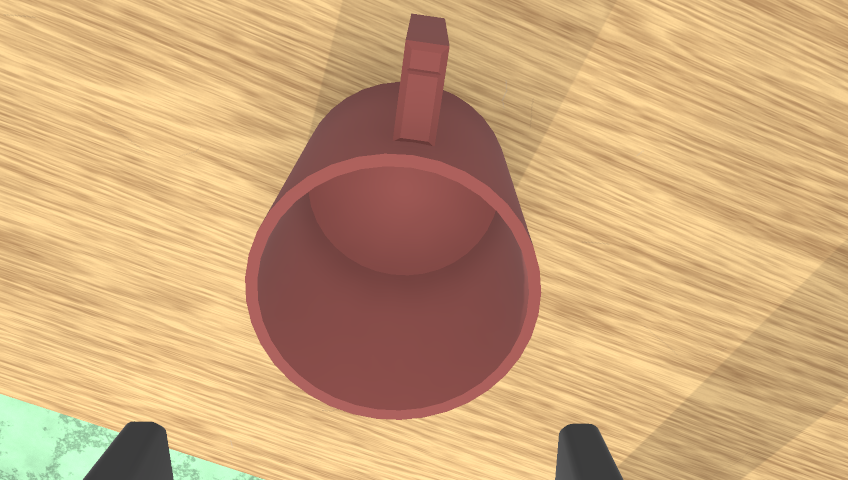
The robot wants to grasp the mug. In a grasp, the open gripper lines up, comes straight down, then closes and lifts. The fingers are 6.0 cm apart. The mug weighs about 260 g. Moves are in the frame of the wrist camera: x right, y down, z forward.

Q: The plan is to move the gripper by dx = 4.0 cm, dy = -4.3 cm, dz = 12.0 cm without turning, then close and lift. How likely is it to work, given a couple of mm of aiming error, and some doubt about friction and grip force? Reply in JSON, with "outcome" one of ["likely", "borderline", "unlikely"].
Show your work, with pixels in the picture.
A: Open fingertips: [424, 211] and [615, 212]
Their height above the table: 7.3 cm
Way in: clear.
The fingers overlap it by 2.9 cm from their tips.
Width at the pads: 0.8 cm
Once gripped, the pads press on it about 5° from head-on.
Weight: about 260 g
Center of mass: [402, 207], 3.8 cm horizontally from the middle of where it's gripped
The pads can hold that.
Answer: {"outcome": "likely"}
